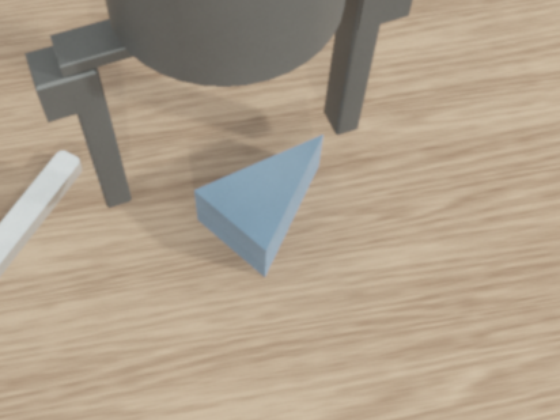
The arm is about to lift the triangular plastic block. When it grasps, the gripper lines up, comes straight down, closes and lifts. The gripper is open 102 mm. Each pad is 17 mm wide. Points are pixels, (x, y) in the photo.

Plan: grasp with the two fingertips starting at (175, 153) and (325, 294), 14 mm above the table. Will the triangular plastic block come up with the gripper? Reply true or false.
true
